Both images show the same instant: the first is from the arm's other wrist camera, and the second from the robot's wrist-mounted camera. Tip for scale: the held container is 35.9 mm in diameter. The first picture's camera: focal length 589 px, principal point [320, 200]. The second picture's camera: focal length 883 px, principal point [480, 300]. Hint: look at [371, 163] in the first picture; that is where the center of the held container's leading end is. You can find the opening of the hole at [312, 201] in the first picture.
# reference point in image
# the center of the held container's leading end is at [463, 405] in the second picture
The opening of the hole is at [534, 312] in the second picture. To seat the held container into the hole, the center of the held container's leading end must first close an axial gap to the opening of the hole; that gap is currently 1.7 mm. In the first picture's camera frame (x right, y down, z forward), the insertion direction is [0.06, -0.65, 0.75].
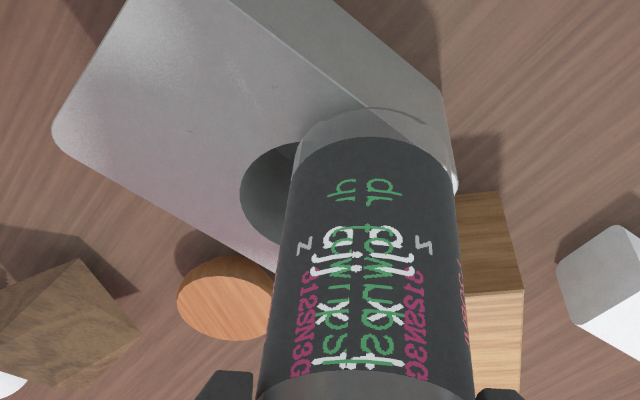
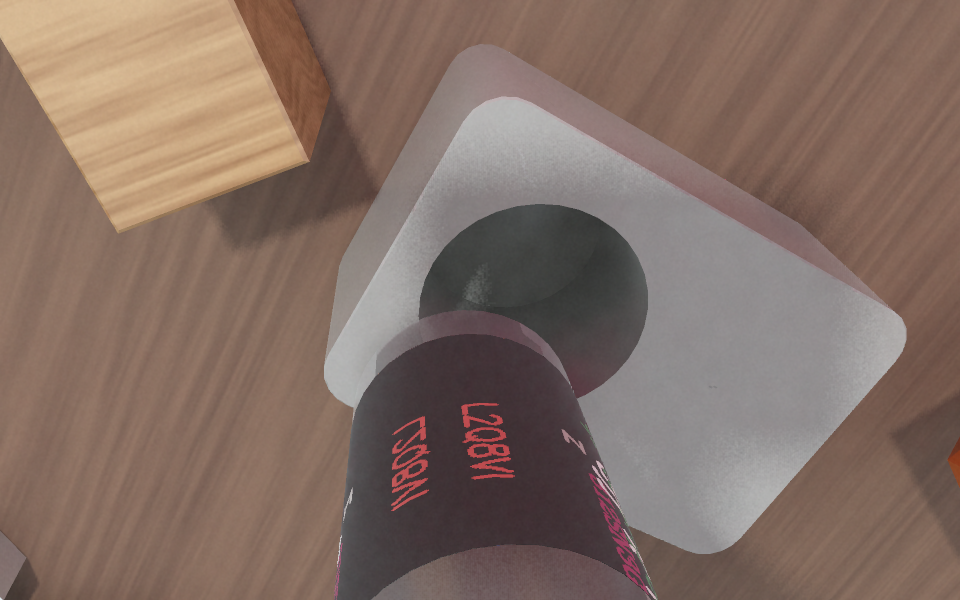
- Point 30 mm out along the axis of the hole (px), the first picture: [303, 293]
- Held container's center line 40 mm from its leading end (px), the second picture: [484, 556]
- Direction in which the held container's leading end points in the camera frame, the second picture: [-0.09, -0.36, 0.93]
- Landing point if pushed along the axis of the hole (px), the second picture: [462, 399]
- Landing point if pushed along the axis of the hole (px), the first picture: [371, 158]
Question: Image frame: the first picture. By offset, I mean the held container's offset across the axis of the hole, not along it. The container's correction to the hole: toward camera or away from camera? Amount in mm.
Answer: Away from camera, 14.3 mm.
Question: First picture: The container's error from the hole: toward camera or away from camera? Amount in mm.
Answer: Toward camera, 14.3 mm.
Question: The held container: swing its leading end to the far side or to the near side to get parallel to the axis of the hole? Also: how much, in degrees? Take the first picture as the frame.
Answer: Far side, 6°
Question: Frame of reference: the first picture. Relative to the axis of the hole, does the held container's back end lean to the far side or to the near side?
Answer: Far side
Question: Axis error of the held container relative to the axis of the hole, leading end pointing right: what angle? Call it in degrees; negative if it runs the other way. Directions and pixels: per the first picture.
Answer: 1
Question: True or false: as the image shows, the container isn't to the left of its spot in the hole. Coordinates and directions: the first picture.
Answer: True
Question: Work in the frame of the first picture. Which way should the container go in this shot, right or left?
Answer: It should go left.
